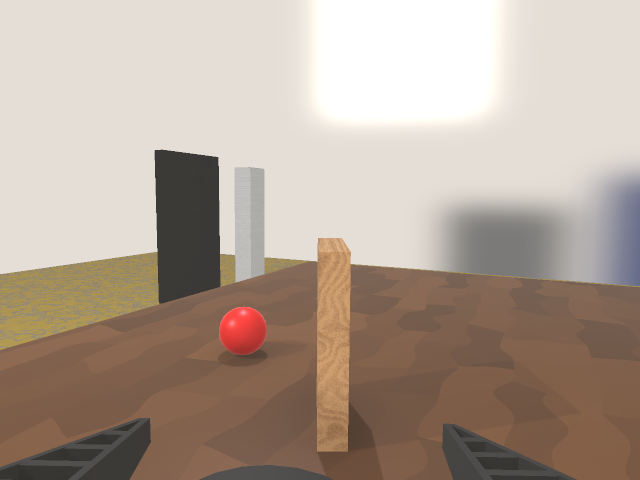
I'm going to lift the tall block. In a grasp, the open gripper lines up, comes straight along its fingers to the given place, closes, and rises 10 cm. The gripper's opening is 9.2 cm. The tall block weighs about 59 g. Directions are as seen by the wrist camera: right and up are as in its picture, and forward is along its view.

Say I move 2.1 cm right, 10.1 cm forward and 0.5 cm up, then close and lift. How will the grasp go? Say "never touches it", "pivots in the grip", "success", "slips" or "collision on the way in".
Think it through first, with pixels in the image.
Open fingertips: (259, 340) and (429, 342)
Their height above the table: 4.4 cm
Way in: clear.
The fingers overlap it by 3.1 cm from their tips.
Width at the pads: 1.6 cm
Once gripped, the pads press on it head-on.
Weight: about 59 g
Center of mass: (331, 332)
The pads can hold that.
Answer: success

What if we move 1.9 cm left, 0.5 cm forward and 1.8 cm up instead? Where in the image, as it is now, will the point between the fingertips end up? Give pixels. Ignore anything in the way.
(237, 371)

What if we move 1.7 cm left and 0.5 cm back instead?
(238, 440)

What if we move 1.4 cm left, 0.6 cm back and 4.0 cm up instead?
(249, 307)

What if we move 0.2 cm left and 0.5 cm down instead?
(290, 448)

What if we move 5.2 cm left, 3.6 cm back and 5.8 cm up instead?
(64, 250)

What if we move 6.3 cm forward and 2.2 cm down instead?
(304, 421)
